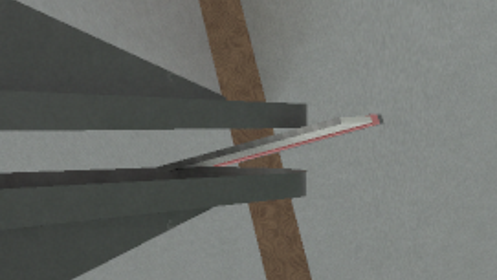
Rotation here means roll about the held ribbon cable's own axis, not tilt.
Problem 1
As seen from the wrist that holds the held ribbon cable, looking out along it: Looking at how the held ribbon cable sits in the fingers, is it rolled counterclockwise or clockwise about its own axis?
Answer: Counterclockwise
